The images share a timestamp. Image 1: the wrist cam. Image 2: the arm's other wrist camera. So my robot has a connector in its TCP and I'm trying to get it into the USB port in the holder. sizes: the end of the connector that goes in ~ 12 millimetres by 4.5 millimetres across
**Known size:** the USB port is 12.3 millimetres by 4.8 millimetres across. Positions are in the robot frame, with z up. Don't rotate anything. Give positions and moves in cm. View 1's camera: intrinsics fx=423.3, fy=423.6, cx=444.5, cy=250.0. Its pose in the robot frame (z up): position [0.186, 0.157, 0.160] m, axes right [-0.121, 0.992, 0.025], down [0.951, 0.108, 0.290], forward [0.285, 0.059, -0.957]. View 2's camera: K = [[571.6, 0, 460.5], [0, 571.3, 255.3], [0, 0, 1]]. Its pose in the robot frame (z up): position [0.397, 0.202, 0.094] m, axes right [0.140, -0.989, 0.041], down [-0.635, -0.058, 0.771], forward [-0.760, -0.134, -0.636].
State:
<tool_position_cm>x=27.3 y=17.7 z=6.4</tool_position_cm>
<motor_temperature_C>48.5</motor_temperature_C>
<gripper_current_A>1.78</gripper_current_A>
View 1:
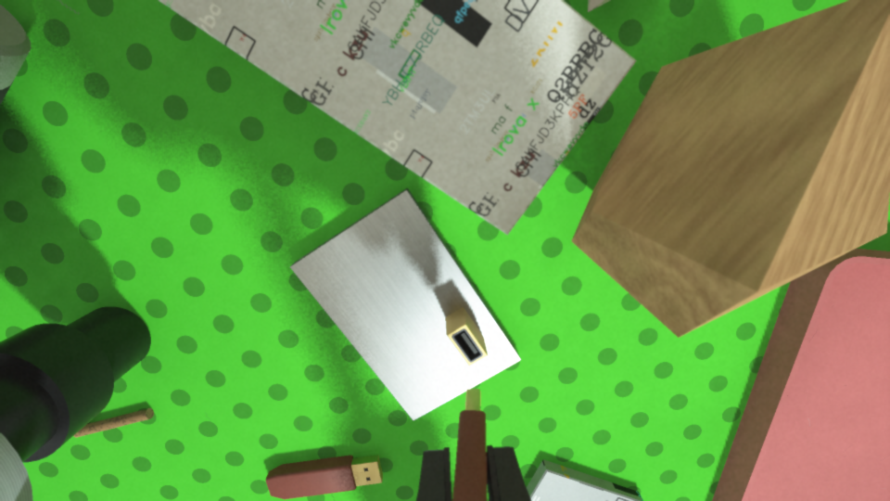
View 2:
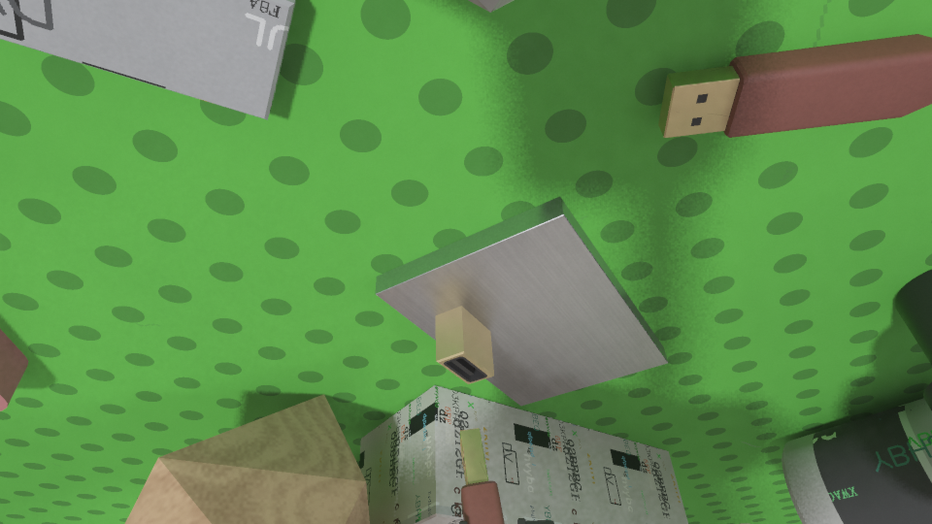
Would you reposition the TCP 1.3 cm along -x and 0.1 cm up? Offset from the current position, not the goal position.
x=-1.3 y=0.0 z=0.1
